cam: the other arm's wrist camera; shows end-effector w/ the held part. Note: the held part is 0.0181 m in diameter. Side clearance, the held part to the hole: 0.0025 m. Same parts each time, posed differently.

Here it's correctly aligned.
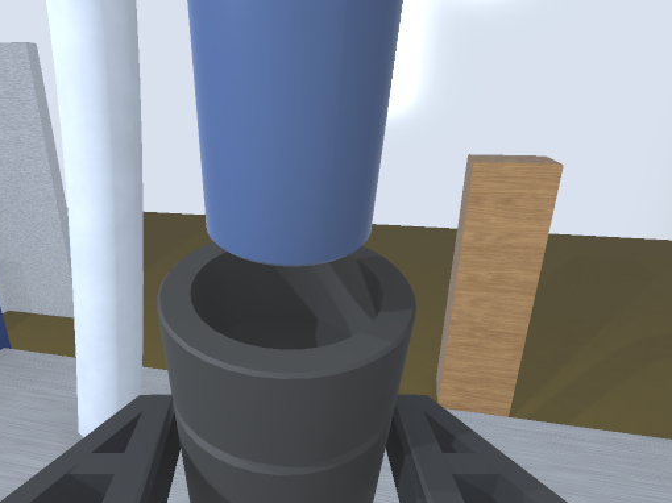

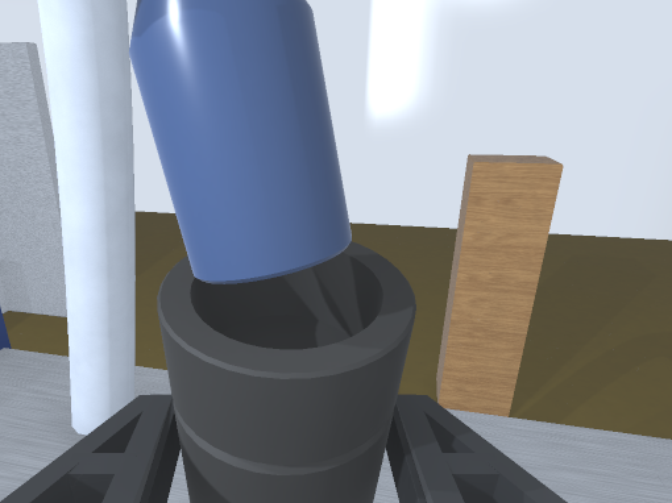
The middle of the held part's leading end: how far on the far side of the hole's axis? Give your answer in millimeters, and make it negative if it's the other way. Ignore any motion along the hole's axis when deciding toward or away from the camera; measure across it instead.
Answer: -1.5
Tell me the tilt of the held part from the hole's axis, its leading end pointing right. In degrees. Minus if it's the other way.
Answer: 14
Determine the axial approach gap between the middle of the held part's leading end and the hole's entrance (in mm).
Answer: 4.9

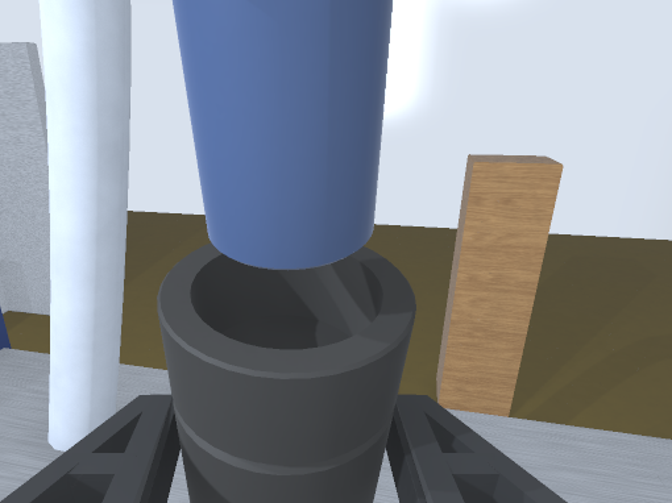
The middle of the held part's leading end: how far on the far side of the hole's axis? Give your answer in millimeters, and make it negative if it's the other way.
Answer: -0.4
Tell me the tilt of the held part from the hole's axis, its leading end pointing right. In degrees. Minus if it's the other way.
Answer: 3
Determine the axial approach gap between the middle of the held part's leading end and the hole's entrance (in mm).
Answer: 8.2

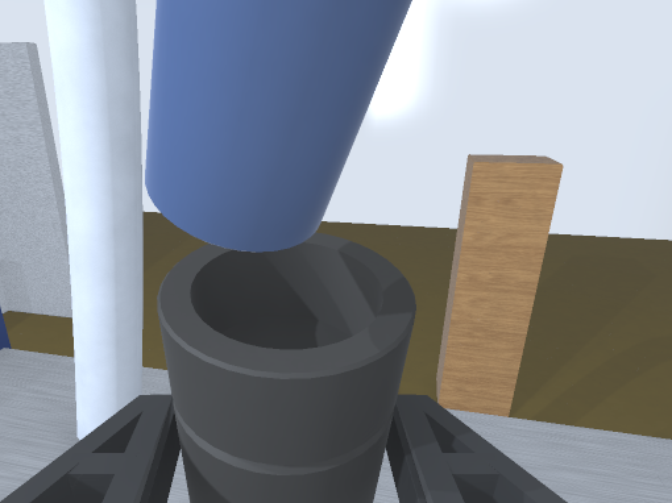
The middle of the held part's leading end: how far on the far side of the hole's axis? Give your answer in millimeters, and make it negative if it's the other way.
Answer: -2.1
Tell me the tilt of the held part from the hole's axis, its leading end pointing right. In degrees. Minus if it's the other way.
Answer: -14
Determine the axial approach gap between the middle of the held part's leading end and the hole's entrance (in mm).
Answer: 12.8

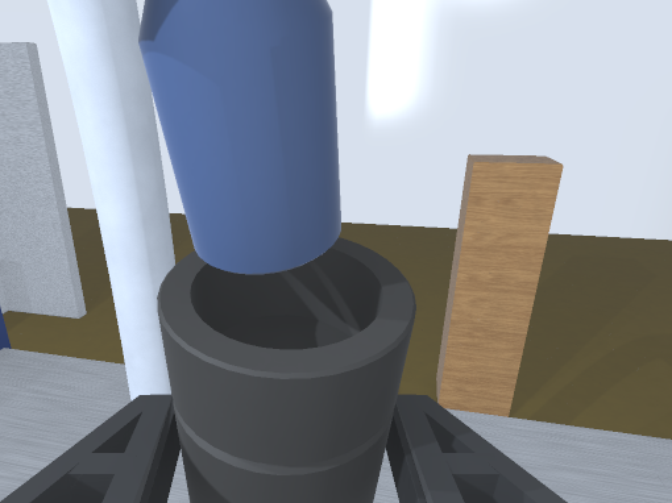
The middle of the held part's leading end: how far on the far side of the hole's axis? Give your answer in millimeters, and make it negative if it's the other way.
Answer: 4.6
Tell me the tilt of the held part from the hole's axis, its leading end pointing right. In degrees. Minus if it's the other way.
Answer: 8
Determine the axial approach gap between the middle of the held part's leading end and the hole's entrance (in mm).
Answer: 4.8

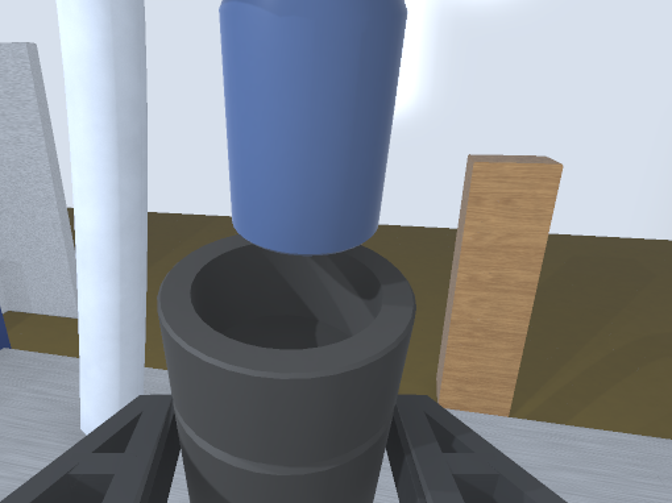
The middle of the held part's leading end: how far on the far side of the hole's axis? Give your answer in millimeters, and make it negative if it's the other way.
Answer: 6.6
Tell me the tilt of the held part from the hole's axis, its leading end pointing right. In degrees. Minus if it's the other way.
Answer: 1
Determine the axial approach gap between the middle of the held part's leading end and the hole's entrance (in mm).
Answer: 5.6

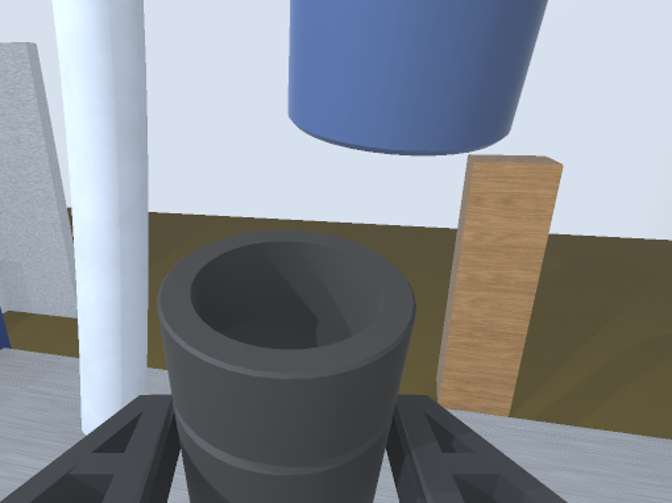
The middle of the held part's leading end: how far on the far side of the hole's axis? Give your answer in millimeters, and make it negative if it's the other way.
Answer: -5.7
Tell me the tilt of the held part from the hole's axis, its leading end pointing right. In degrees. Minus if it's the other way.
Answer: 0
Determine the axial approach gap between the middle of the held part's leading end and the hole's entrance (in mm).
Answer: 21.4

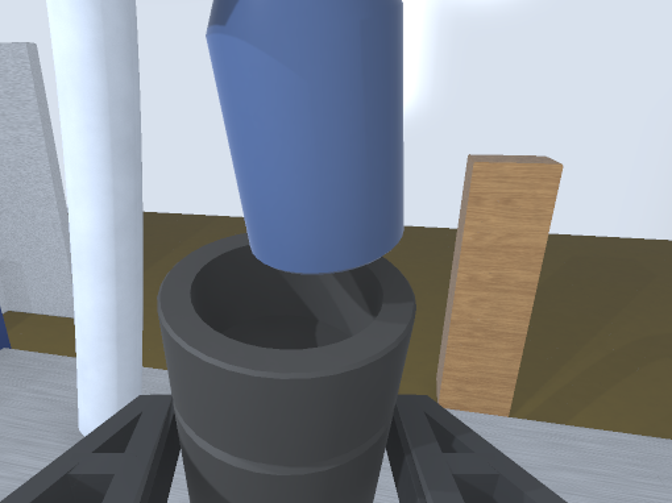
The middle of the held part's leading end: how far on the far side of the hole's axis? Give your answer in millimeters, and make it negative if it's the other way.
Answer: 3.1
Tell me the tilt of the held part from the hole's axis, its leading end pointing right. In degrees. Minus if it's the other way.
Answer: 10
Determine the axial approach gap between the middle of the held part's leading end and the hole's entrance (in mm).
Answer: 5.5
